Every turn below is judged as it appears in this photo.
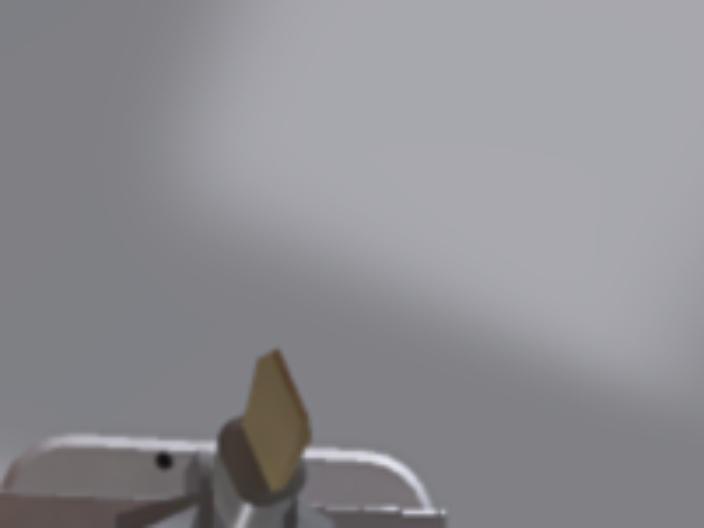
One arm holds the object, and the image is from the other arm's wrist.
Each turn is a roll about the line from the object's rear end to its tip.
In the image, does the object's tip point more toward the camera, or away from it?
Toward
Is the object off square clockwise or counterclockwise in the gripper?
Counterclockwise
